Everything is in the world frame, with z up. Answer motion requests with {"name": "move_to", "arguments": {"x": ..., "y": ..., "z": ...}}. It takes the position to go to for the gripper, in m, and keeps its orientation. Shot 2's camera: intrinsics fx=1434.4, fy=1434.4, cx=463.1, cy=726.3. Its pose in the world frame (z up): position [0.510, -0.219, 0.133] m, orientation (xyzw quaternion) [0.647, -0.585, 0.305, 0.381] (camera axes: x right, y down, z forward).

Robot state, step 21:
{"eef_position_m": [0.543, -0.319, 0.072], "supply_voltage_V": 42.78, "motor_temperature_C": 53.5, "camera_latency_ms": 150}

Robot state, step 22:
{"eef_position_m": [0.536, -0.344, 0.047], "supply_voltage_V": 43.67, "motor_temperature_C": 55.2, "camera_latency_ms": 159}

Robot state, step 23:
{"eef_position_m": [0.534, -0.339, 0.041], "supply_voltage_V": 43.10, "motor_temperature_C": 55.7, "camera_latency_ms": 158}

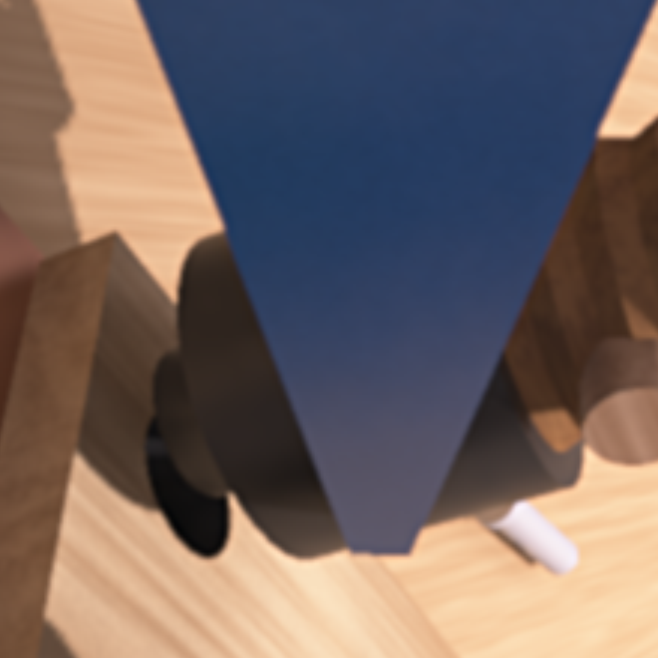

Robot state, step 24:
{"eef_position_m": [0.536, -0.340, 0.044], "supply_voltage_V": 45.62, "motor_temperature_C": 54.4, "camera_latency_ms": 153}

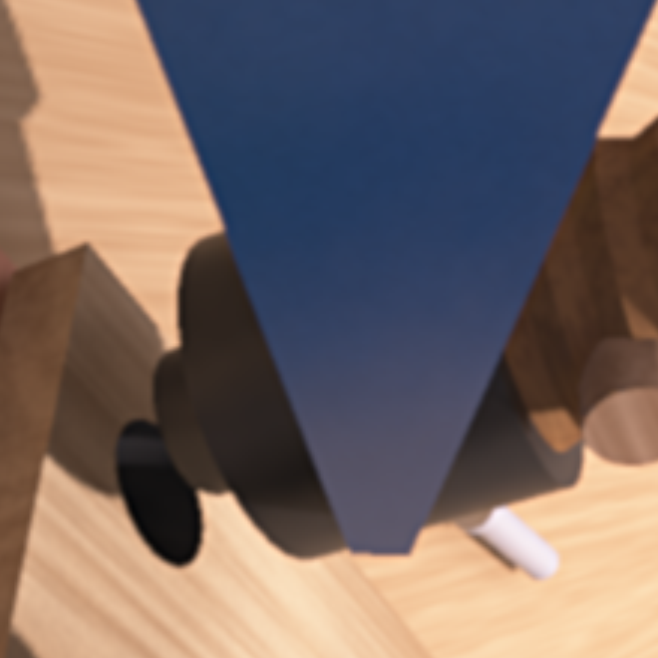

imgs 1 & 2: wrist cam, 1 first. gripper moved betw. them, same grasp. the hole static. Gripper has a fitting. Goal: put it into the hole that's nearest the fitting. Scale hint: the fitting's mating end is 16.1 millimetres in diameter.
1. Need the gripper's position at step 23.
[0.534, -0.339, 0.041]
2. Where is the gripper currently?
[0.536, -0.340, 0.044]
